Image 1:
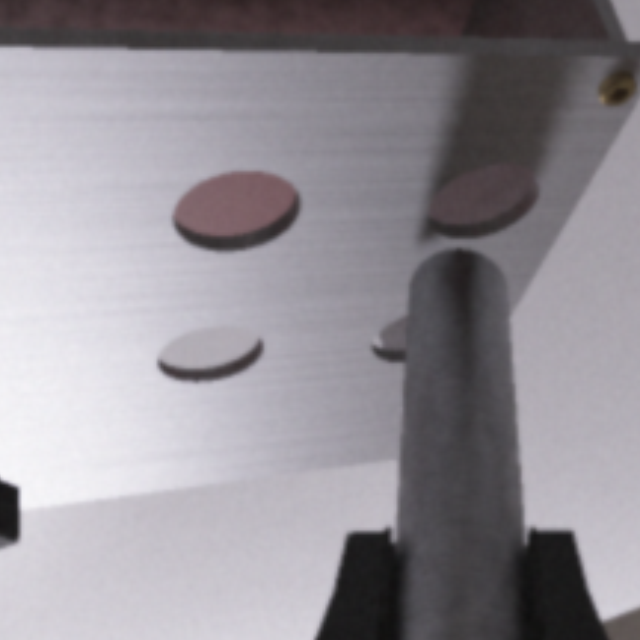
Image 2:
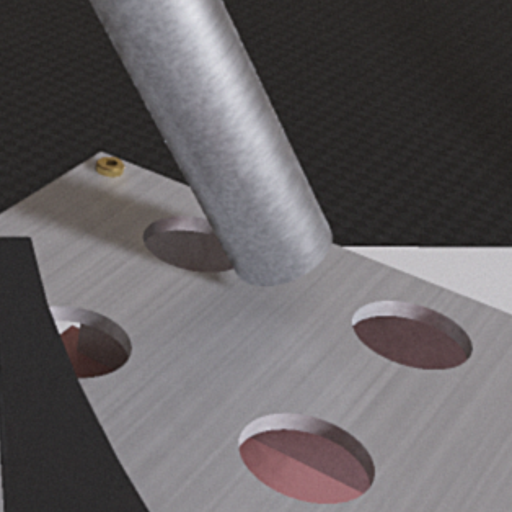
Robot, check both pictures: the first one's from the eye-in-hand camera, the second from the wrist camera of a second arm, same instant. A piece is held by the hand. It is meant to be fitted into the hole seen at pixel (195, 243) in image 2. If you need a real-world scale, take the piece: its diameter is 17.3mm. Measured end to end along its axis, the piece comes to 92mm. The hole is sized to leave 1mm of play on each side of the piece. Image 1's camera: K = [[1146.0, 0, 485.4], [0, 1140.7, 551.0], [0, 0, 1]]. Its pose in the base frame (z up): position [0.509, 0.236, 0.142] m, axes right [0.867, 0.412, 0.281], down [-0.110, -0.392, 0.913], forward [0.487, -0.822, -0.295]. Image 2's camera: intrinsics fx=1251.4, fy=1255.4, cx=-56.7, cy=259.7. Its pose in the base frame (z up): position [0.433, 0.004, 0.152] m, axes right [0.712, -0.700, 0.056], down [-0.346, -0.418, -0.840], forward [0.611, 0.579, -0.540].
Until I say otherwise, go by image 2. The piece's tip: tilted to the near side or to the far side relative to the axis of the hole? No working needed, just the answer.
far side
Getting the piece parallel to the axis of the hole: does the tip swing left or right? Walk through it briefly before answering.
Tip at (282, 250)
30 mm back along its center line: (214, 116)
If it were straight, that would be at (320, 90)
The difference has a component of 98.3 px left
At about 6.45 px/mm, that's 98.3 / 6.45 = 15.2 mm
Its back end leans asin(15.2 / 30) = 30° that way, so its tip points right
Final answer: left
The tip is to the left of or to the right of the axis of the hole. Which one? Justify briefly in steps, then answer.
Tip at (282, 250), hole at (195, 243)
Gap along the axis ≈ 6.3 mm
Pushed straight in, it lands at (274, 281)
Its miss has a component of 85.1 px right
Scale that way ≈ 5.76 px/mm
Offset = 85.1 / 5.76 = 14.8 mm
Final answer: right
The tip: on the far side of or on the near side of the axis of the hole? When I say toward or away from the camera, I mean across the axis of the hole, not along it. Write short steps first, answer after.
Image 2: tip at (282, 250), hole at (195, 243)
Image 1: tip at (458, 293), hole at (484, 203)
Let g be the gap along the axis, d the offset away from image 2's camera, and s the offset to the right in image 2
s ≈ 14.8 mm
In image 2 it looks 1.5 mm out along the axis: 0.86 g + 0.51 d - 0.02 s = 1.5
In image 1 it looks -9.3 mm across the axis (right is positive): 0.99 d - 0.14 s = -9.3
Solving: g = 6.4 mm, d = -7.3 mm
Final answer: near side
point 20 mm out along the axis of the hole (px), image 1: (519, 306)
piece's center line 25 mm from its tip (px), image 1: (459, 373)
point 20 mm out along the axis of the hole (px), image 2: (214, 145)
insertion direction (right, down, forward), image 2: [-0.06, 0.84, 0.54]
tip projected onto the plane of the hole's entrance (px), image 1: (448, 263)
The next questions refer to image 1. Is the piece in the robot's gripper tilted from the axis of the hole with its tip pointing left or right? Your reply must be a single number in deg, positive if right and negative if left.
8
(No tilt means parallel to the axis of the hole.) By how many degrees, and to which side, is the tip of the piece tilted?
8° to the right
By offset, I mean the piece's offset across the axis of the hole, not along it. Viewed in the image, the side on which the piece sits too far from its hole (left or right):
Left
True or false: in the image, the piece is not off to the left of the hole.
False
